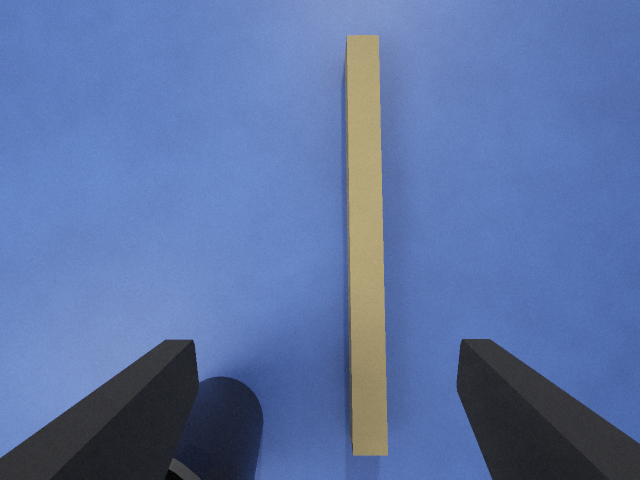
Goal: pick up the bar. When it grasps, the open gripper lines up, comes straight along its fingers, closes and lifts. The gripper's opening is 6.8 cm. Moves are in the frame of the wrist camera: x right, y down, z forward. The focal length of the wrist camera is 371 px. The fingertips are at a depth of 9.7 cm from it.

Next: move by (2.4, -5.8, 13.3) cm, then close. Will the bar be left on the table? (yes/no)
no
